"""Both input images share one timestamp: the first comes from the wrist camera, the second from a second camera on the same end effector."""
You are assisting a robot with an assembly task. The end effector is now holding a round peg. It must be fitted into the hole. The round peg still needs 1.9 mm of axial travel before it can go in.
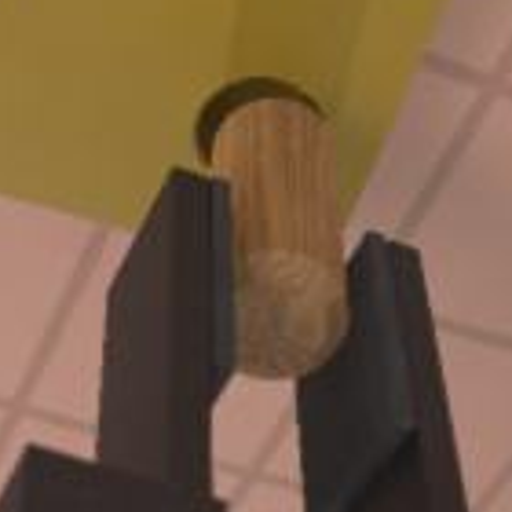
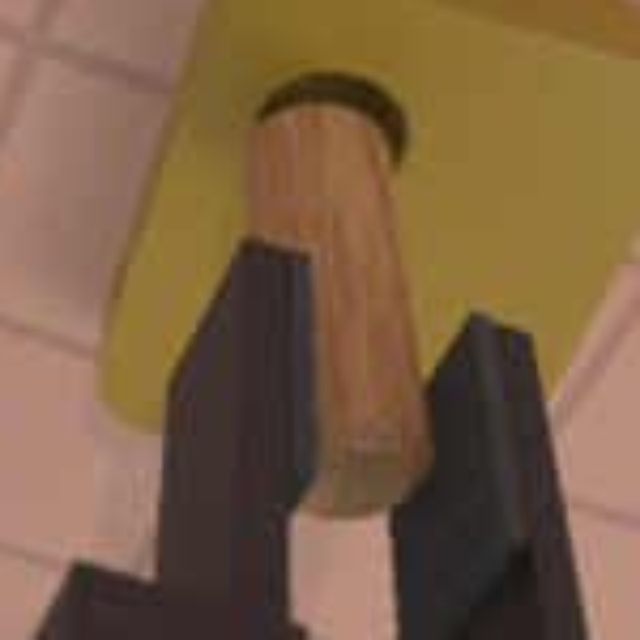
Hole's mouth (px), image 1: x=259, y=134
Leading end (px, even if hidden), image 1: x=274, y=148
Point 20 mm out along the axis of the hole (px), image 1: x=269, y=245
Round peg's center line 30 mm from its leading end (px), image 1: x=272, y=283
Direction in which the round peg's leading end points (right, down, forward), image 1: [0.04, -0.32, 0.95]
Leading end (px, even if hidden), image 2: x=313, y=144
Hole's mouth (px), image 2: x=330, y=139
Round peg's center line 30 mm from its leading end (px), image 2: x=340, y=405
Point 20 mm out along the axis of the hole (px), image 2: x=333, y=273
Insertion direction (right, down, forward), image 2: [0.01, -0.50, 0.86]
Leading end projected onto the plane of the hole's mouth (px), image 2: x=313, y=133
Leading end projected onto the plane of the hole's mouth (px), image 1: x=273, y=138
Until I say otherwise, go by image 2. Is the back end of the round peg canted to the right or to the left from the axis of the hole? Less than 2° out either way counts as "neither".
Right
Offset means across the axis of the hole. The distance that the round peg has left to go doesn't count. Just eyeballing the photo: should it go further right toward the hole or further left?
It should go further right.
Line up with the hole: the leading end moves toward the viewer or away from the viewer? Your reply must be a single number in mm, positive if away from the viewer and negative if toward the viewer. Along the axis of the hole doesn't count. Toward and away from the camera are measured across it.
+0.7
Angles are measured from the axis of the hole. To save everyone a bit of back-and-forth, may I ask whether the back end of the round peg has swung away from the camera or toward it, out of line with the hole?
Away
